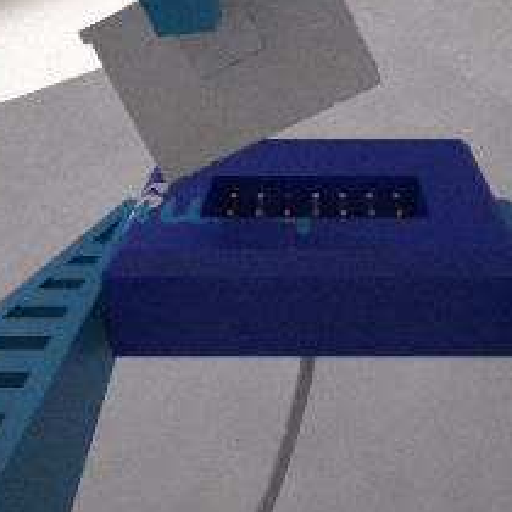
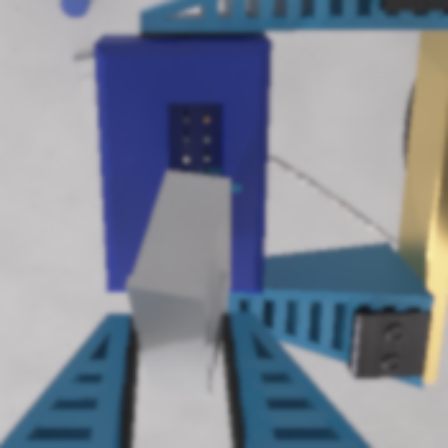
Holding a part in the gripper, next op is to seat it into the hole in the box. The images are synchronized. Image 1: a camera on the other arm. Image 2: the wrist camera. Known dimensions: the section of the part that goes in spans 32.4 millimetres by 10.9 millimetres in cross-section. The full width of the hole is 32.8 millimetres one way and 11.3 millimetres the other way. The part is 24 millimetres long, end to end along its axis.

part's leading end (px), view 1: (277, 124)
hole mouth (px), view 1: (315, 195)
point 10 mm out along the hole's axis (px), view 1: (315, 136)
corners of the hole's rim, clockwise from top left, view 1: (213, 174), (417, 174), (431, 218), (199, 218)
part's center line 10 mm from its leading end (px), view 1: (245, 62)
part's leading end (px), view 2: (201, 231)
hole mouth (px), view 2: (196, 181)
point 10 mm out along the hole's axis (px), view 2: (197, 200)
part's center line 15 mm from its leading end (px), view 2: (184, 300)
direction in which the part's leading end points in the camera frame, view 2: [0.25, -0.69, 0.68]
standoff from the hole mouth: 12.2 mm
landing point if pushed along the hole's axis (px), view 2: (200, 205)
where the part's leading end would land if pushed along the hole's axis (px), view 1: (279, 198)
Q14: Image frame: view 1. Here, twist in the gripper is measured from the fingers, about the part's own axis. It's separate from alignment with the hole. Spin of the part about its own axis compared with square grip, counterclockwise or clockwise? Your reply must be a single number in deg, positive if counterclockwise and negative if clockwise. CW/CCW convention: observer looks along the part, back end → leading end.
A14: 2.9
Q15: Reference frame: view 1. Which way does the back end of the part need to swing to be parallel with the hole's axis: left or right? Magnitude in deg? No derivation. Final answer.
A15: 26.2 degrees right
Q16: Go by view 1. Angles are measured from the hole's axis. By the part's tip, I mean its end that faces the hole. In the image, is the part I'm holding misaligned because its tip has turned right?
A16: Yes
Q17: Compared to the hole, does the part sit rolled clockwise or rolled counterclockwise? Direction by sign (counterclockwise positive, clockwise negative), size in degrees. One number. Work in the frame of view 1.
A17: -0.6
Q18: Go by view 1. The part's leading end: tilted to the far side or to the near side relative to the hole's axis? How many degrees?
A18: 14.8 degrees to the near side
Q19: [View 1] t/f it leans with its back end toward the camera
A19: false
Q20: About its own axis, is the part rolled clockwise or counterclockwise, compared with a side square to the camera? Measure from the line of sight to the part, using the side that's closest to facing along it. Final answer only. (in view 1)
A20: clockwise
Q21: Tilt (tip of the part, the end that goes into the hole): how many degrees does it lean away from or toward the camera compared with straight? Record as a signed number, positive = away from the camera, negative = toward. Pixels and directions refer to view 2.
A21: -27.1°
